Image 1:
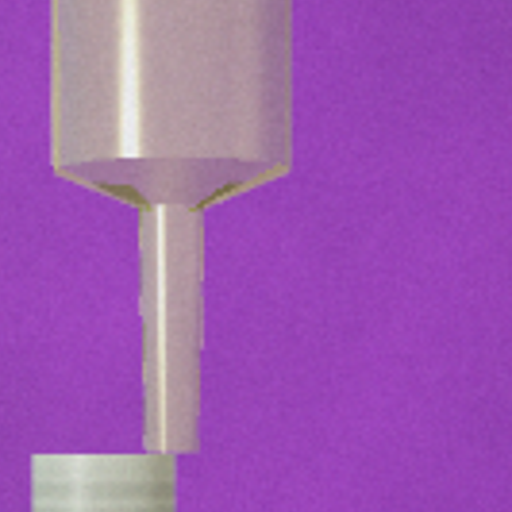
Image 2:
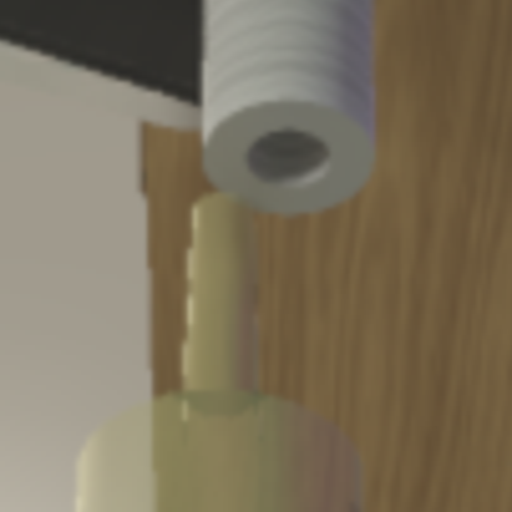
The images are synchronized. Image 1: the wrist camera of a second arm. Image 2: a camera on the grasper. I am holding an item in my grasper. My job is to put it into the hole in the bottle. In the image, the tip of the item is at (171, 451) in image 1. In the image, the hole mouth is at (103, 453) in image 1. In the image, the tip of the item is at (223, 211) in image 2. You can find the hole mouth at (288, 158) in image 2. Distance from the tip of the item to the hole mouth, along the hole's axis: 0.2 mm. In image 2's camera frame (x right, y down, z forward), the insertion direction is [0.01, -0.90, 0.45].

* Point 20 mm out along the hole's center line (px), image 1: (103, 218)
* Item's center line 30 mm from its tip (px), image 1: (171, 89)
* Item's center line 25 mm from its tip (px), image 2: (220, 496)
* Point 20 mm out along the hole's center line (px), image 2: (286, 387)
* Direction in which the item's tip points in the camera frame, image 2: [0.00, -0.89, 0.45]
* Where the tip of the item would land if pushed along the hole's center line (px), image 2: (224, 209)
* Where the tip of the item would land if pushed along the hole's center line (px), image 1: (171, 453)
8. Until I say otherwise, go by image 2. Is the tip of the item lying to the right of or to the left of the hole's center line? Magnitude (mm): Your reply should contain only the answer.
Left, 4.6 mm
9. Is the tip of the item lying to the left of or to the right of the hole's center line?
Left
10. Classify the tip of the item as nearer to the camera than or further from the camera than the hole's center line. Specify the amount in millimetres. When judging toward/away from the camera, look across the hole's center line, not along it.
Further, 5.7 mm
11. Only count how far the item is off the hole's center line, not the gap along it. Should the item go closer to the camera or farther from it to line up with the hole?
Closer
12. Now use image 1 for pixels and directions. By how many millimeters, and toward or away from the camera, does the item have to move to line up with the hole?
4.5 mm away from the camera.
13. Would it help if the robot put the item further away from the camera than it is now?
Yes
